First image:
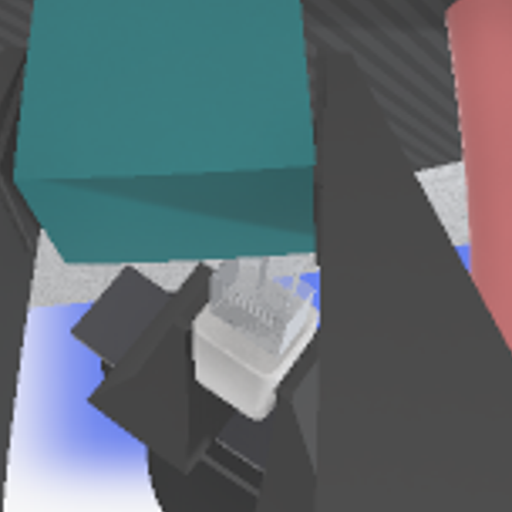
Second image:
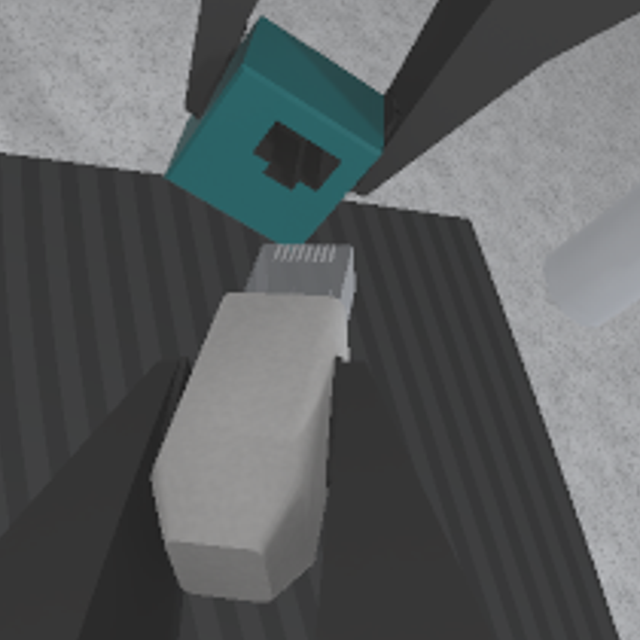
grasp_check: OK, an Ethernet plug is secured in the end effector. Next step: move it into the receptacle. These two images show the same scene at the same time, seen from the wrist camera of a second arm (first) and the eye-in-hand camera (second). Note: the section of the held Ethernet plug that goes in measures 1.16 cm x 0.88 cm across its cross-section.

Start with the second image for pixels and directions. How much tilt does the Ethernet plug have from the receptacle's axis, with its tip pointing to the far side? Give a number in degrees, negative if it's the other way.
3

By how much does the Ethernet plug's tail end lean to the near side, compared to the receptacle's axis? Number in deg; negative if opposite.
3

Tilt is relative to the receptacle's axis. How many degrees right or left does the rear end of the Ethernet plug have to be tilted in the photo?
6° right.

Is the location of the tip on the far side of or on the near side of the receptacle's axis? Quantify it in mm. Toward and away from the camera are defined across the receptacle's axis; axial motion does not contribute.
Far side, 0.6 mm

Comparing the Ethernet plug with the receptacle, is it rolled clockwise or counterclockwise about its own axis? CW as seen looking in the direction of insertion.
Counterclockwise

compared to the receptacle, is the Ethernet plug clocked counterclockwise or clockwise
counterclockwise

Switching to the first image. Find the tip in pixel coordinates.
[263, 281]

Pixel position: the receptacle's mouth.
[212, 190]

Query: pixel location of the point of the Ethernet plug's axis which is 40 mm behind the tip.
[249, 367]

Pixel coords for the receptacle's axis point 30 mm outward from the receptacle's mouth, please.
[235, 288]

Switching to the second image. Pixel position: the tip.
[310, 264]

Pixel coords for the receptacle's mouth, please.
[297, 156]

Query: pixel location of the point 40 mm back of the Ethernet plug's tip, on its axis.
[238, 505]

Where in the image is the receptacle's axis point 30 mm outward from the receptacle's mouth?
[274, 283]

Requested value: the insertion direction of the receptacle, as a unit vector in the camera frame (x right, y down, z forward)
[0.00, -0.61, 0.79]

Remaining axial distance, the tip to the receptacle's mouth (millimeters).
24.6 mm

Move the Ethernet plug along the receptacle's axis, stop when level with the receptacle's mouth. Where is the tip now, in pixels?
[323, 164]

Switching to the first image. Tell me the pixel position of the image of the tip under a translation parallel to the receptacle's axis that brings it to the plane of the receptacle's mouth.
[250, 199]

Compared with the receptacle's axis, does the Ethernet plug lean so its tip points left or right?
Right
